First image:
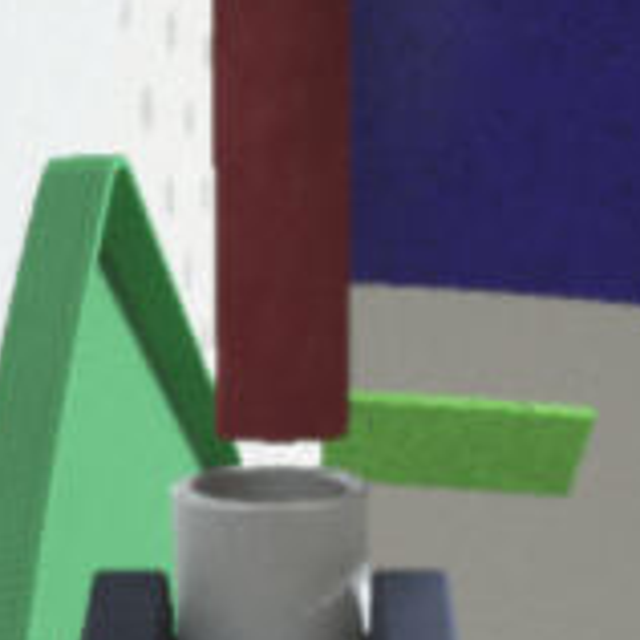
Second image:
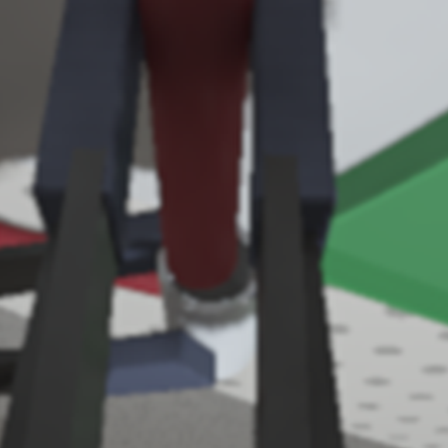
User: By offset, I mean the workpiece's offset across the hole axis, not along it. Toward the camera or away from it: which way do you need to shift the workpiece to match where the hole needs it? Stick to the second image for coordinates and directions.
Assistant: Away
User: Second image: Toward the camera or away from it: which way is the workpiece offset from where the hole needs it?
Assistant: Toward
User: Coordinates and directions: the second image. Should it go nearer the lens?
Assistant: No
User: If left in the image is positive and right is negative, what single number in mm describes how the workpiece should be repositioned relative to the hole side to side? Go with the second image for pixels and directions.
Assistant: -2.1 mm
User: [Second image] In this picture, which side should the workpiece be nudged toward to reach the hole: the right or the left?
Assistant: It should be nudged toward the right.
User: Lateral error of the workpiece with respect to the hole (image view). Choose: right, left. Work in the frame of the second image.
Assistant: Left
